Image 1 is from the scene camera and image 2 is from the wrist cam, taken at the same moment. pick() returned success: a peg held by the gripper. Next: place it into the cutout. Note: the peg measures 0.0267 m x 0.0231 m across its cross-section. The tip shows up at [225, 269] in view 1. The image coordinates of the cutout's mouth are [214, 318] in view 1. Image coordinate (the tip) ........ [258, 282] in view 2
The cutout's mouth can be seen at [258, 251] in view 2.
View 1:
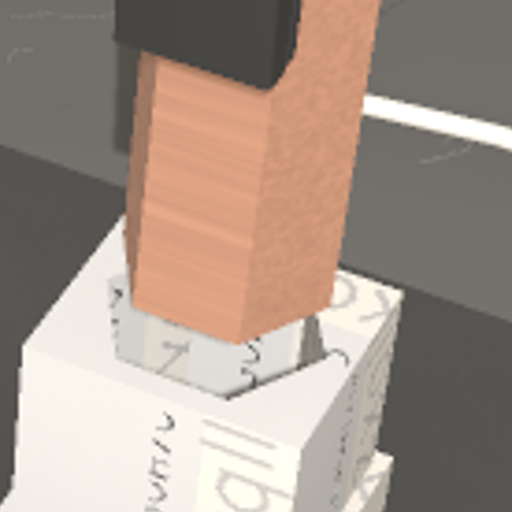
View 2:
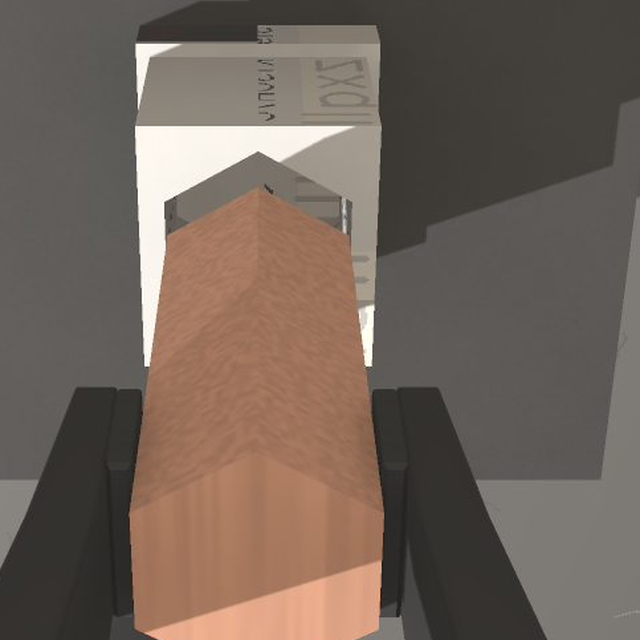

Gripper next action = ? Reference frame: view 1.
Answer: It's lined up and straight, so slide it straight in.
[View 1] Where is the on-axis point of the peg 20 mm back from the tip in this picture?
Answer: [242, 137]
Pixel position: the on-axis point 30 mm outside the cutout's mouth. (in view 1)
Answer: [239, 122]
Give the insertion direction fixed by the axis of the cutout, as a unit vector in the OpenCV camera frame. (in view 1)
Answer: [0.01, 0.75, 0.66]
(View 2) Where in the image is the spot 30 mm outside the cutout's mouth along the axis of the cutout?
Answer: [258, 362]
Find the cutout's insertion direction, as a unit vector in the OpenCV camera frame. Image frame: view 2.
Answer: [0.00, -0.45, 0.89]
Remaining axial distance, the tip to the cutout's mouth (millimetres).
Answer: 8.1 mm
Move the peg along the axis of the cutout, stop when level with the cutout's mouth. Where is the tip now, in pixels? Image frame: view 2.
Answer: [258, 255]
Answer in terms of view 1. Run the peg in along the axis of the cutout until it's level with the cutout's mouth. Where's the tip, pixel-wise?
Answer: [219, 320]
